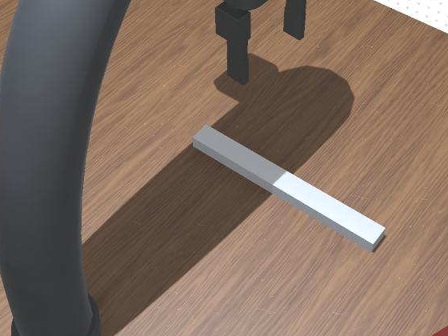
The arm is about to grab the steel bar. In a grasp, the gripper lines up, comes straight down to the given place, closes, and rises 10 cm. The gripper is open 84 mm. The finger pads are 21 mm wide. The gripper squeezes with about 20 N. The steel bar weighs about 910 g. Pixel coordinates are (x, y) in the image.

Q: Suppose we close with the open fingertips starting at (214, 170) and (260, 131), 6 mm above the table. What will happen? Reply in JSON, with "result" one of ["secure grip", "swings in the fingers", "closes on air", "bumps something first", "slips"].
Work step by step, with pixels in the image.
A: Way in: clear.
The fingers overlap it by 11 mm from their tips.
Width at the pads: 27 mm
Once gripped, the pads press on it head-on.
Weight: about 910 g
Center of mass: (283, 184), 77 mm horizontally from the middle of where it's gripped
That's more twist than the pads can resist.
Answer: {"result": "swings in the fingers"}
